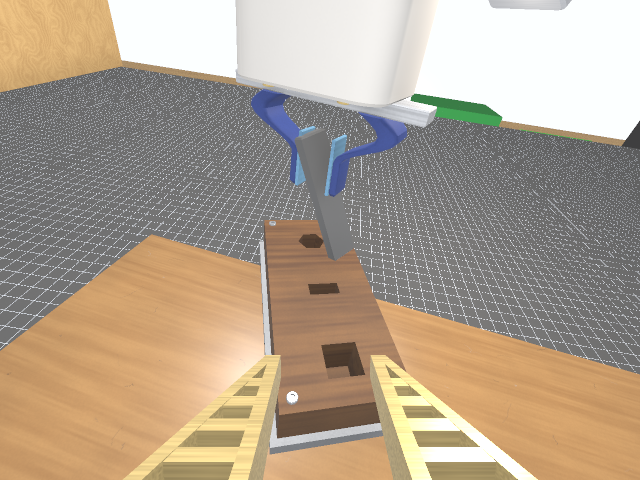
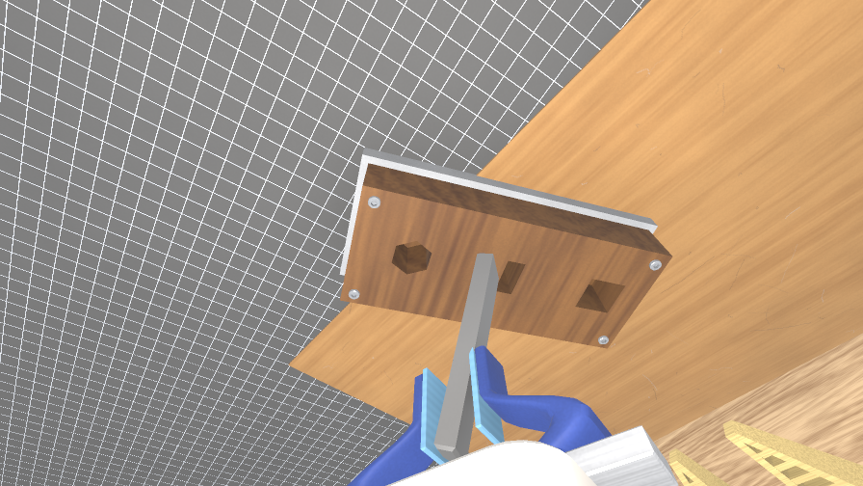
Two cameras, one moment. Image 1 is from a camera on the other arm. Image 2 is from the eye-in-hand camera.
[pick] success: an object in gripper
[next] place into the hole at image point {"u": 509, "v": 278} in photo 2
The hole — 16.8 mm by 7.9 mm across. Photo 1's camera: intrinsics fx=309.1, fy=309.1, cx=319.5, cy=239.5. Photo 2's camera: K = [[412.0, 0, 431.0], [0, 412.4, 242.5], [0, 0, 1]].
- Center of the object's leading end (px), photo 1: x=341, y=254
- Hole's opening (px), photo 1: x=323, y=288
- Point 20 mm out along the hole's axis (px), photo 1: x=328, y=261
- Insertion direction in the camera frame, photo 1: [-0.12, 0.79, 0.60]
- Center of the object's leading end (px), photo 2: x=488, y=264
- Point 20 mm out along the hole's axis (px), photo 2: x=519, y=309
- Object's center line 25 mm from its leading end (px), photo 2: x=477, y=319
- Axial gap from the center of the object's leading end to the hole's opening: 11.6 mm
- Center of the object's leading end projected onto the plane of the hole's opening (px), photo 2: x=484, y=247
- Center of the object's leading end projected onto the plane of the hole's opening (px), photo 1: x=338, y=268

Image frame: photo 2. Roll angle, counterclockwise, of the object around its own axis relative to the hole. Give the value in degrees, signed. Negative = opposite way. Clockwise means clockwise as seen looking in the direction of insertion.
29

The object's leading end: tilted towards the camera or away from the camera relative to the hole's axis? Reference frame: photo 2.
Towards

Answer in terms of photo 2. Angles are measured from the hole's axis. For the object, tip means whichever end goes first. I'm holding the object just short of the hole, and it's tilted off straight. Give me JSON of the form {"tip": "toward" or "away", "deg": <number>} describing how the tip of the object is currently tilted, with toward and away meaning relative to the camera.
{"tip": "toward", "deg": 11}

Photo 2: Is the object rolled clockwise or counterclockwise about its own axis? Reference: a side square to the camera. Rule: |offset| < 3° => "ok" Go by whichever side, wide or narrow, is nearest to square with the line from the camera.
Counterclockwise

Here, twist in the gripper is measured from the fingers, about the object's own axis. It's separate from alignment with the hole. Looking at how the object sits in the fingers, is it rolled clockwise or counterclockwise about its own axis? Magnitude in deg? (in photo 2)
21° clockwise

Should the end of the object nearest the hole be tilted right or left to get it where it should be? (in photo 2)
left

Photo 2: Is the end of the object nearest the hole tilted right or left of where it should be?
right

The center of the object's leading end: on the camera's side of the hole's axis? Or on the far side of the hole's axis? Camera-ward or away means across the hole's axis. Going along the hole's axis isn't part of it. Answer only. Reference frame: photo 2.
Camera's side

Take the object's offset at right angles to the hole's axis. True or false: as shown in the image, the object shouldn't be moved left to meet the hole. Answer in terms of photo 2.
True

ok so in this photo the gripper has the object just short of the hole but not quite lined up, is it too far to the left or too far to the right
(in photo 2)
too far to the left

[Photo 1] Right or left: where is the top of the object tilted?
left

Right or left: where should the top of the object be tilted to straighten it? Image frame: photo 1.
right

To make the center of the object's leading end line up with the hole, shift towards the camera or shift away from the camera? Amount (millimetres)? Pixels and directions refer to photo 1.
19.0 mm towards

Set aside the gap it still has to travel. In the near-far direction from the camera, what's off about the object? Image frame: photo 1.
It's too far from the camera.
